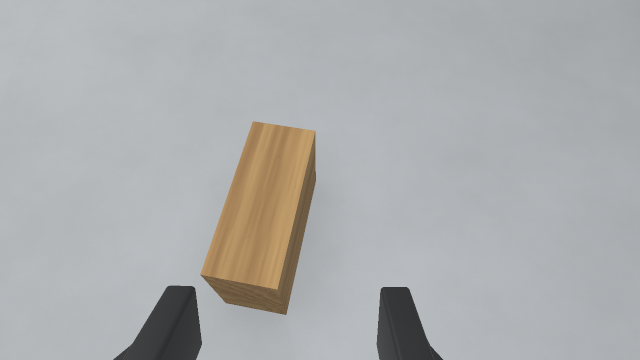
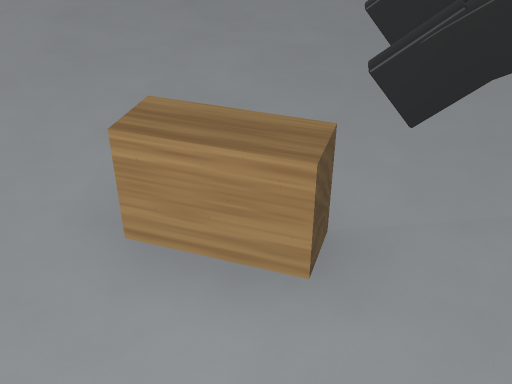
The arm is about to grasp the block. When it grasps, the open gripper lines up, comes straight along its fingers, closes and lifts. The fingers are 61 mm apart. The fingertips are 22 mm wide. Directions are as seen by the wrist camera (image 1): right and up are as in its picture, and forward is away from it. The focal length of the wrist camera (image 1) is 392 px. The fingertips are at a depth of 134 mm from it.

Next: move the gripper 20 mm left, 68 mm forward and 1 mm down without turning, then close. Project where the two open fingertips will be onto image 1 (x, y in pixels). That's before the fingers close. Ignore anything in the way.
(201, 273) and (320, 273)

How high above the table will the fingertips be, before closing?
19 mm

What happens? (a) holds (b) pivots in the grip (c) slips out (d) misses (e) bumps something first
a
